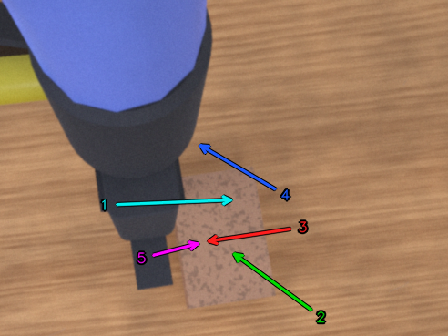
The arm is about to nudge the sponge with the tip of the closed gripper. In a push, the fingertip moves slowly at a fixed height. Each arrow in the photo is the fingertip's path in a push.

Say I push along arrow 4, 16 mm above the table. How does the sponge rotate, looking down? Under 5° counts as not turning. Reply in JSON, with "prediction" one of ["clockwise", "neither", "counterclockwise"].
{"prediction": "counterclockwise"}
